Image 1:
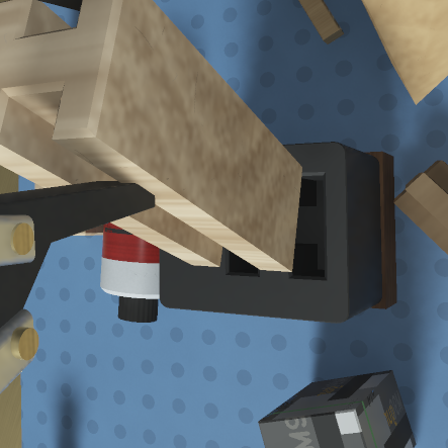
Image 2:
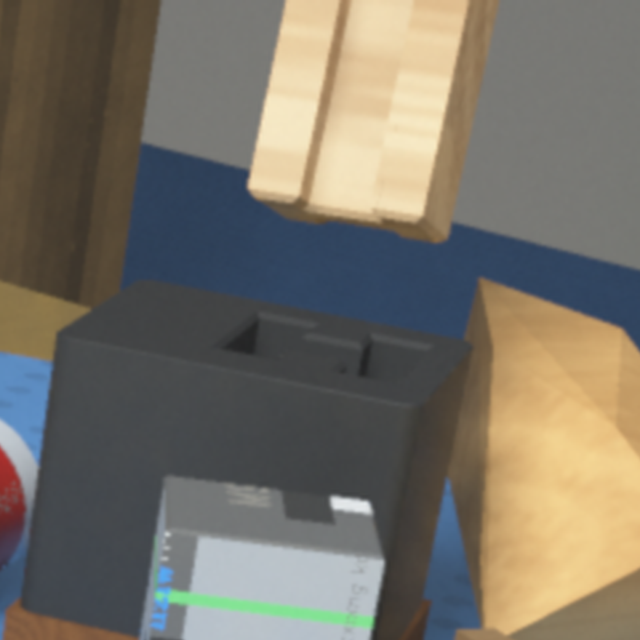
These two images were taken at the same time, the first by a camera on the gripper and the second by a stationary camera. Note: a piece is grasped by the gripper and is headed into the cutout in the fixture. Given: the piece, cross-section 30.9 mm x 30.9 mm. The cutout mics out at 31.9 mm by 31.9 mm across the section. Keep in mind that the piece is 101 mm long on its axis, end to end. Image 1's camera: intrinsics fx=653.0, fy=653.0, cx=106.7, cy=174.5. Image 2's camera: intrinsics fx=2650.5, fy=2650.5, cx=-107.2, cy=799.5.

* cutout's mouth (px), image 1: (273,225)
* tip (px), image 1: (247,218)
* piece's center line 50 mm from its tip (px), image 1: (169,159)
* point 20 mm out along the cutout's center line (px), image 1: (251,225)
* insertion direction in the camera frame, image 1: [0.55, 0.06, 0.83]
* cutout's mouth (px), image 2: (324,346)
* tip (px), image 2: (348,220)
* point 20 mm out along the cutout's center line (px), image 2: (344,236)
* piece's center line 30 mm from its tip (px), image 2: (384,50)
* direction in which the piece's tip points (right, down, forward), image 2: [-0.19, 0.97, 0.14]
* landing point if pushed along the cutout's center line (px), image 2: (326,343)
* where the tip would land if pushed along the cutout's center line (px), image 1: (272,218)
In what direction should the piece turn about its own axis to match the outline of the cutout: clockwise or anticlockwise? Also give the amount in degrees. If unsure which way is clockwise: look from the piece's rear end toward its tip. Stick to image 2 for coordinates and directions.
anticlockwise, 1°
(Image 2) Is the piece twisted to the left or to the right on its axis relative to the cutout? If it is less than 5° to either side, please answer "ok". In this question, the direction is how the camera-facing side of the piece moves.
ok
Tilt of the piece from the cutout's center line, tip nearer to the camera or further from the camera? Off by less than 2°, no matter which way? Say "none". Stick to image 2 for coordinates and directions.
nearer
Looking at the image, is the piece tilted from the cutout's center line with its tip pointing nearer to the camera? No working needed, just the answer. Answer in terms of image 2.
yes
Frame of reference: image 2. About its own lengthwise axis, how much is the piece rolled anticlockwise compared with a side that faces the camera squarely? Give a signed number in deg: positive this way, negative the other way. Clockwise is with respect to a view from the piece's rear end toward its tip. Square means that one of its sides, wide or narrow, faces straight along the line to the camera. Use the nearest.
-11
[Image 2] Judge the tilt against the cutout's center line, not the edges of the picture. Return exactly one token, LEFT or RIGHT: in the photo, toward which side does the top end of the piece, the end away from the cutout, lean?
RIGHT
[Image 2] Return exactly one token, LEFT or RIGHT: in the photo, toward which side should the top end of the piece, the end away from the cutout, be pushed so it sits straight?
LEFT
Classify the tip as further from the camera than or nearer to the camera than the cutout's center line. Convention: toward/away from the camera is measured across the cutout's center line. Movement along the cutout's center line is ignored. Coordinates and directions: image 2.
further
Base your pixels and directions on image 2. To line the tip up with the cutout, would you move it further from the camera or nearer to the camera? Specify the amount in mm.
nearer, 2 mm
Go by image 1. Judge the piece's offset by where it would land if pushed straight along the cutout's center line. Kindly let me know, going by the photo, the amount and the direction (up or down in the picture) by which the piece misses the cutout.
Up, 2 mm
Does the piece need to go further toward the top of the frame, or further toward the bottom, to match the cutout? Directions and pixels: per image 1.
Further toward the bottom
